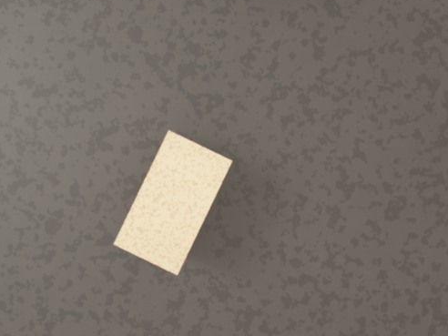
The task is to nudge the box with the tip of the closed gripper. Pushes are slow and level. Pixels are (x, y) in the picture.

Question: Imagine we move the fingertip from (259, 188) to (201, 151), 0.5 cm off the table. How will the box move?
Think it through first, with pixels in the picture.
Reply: In the picture, it goes mostly left.
The center of mass is at (175, 199).
The push's line passes above the center of mass.
Pushing left, above the center of mass, turns it counterclockwise.
Answer: It slides, and turns counterclockwise by about 35° (seen from above).
